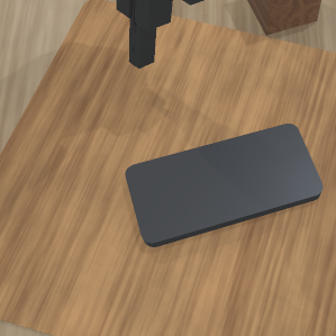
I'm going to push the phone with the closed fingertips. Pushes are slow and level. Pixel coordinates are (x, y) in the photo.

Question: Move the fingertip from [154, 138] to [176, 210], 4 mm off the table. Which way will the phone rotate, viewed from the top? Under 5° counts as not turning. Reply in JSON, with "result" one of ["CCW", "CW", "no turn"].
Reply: {"result": "CCW"}
